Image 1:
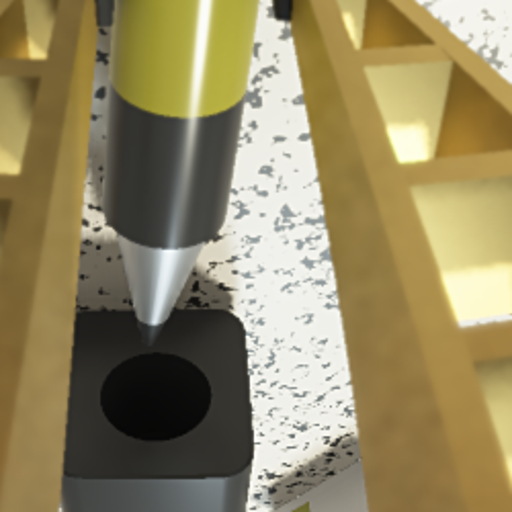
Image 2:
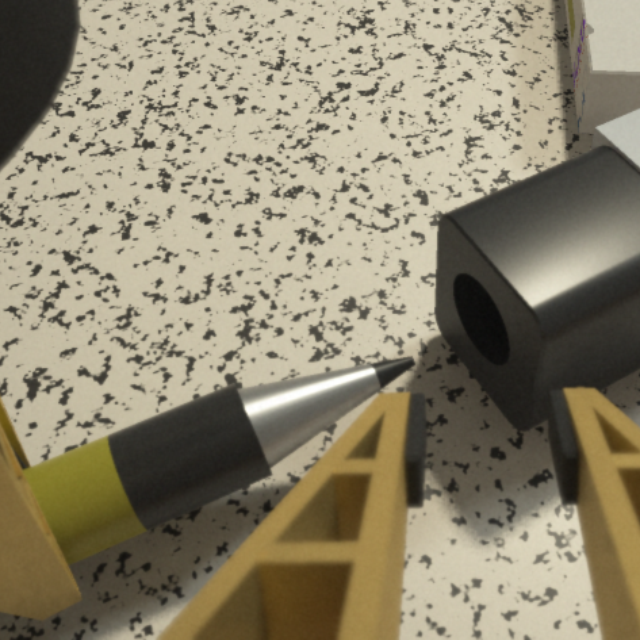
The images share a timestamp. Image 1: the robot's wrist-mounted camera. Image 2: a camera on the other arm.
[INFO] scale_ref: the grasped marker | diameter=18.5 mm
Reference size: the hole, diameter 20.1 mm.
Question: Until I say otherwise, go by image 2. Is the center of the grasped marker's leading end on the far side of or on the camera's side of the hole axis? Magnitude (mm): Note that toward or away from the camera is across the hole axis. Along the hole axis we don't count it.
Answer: far side, 0.5 mm
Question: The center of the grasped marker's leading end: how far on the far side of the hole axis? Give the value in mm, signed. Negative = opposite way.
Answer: 0.5
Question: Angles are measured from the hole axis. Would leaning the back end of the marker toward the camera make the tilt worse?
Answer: No
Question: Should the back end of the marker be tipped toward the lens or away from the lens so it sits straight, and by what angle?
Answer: Toward the lens, 6°
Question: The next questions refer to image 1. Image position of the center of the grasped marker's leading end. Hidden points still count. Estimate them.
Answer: [148, 342]
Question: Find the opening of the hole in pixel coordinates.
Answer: [155, 395]
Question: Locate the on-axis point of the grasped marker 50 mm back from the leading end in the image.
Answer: [174, 114]
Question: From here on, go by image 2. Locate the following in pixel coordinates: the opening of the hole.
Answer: [480, 319]
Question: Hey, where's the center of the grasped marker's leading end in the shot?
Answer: [413, 360]
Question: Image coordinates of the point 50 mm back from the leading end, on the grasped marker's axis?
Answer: [163, 467]
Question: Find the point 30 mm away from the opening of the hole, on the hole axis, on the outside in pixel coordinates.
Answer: [347, 384]
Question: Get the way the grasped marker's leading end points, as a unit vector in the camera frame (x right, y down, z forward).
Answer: [0.90, -0.38, 0.23]
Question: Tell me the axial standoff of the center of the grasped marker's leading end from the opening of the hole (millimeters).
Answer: 16.1 mm
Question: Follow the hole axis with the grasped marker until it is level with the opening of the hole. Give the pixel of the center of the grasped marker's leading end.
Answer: [482, 326]
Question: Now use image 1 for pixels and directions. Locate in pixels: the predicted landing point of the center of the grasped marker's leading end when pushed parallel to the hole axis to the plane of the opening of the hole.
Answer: [150, 390]
